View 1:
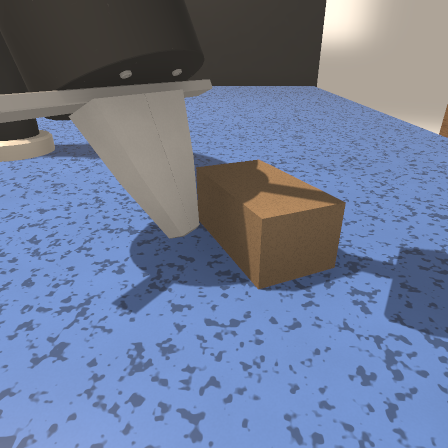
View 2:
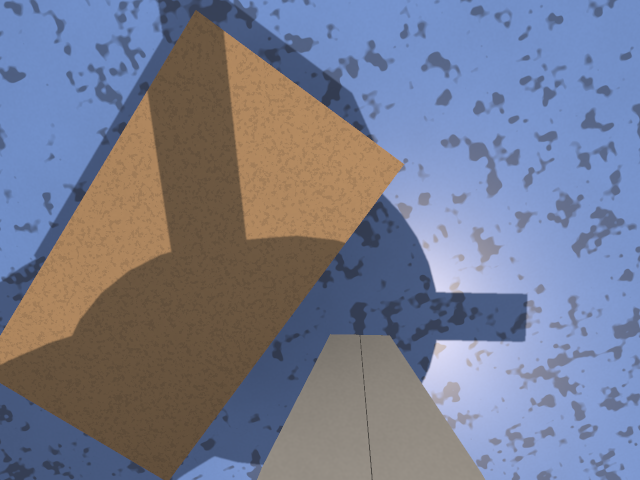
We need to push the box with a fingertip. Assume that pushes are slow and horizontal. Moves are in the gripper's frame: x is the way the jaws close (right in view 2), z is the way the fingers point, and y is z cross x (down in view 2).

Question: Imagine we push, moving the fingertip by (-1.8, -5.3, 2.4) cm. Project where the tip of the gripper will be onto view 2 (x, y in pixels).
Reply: (289, 114)

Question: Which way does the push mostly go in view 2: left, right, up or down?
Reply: up

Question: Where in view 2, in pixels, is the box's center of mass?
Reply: (204, 250)

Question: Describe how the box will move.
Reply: It slides, and turns counterclockwise by about 35° (seen from above).
